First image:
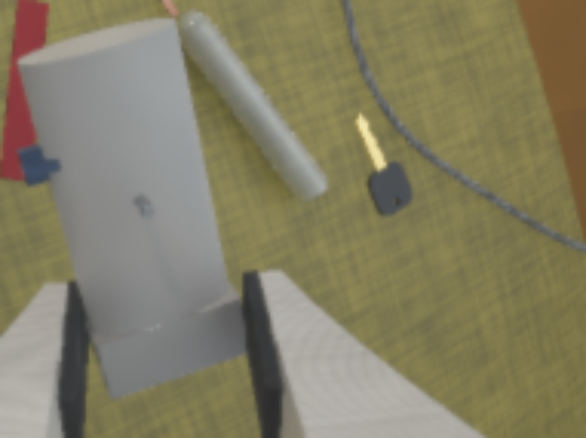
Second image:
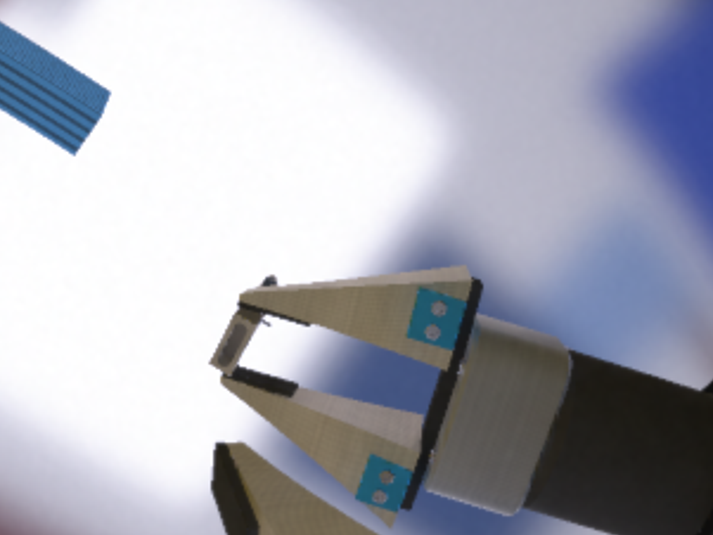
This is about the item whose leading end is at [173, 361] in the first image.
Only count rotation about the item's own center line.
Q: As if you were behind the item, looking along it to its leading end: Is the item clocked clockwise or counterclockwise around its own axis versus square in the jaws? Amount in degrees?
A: counterclockwise, 15°

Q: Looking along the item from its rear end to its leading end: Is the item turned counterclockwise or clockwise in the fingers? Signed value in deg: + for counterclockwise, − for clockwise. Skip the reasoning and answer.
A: 15
